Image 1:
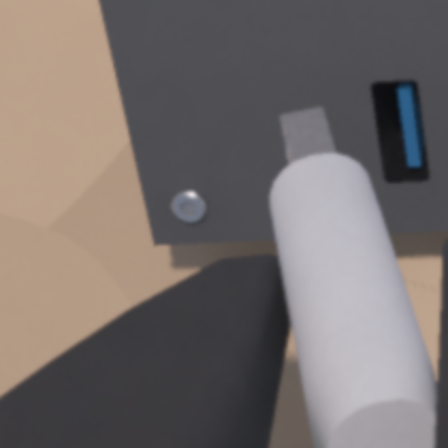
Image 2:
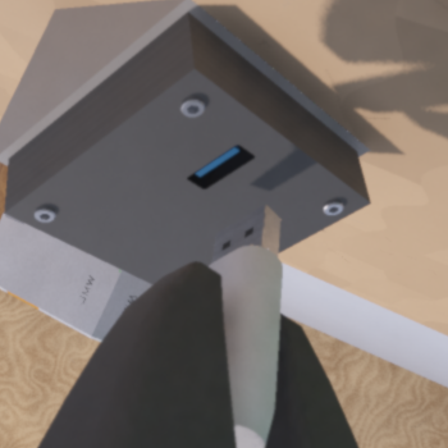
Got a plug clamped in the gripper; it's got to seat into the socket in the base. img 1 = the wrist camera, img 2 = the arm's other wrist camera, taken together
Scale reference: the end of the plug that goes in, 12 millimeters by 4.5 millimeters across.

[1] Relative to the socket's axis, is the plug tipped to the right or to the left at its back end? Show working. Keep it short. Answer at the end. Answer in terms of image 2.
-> Tip at [248, 225]
30 mm back along its center line: [233, 351]
If it were straight, that would be at [270, 375]
The difference has a component of 32.9 px to the left
At about 6.31 px/mm, that's 32.9 / 6.31 = 5.2 mm
Its back end leans asin(5.2 / 30) = 10° that way, so its tip points to the right
Answer: Left
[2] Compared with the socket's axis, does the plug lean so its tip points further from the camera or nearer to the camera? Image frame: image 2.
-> Further
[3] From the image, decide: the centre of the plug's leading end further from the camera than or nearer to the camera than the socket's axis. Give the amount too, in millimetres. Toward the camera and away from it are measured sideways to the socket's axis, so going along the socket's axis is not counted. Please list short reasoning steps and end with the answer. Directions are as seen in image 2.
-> Image 2: tip at [248, 225], socket at [220, 167]
Image 1: tip at [309, 160], socket at [400, 132]
Let g be the gap along the axis, d the offset away from image 2's camera, and s the offset to the right in image 2
s ≈ 3.5 mm
In image 2 it looks 11.2 mm out along the axis: 0.77 g + 0.64 d - 0.01 s = 11.2
In image 1 it looks -8.5 mm across the axis (right is positive): -0.96 d - 0.28 s = -8.5
Solving: g = 8.1 mm, d = 7.8 mm
Answer: Further, 7.8 mm
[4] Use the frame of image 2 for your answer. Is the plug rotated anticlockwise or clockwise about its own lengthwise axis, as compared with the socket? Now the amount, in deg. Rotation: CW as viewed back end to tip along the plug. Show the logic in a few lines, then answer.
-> Across its tip, its midline runs from [223, 240] to [273, 210]
Matched to the socket, that would run from [223, 240] to [273, 210]
So it's rolled about 0°
Answer: 0 degrees
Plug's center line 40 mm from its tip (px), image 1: [372, 405]
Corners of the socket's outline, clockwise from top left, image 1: [369, 82], [417, 79], [430, 181], [384, 183]
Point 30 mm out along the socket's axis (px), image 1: [360, 297]
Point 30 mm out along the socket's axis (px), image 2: [239, 310]
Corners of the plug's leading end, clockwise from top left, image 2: [215, 232], [265, 203], [281, 218], [231, 247]
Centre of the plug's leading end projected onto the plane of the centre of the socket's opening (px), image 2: [243, 191]
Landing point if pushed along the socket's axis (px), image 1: [323, 123]
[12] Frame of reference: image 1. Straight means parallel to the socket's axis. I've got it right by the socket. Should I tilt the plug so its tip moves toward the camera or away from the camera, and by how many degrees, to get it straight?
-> Tip toward the camera, 7°
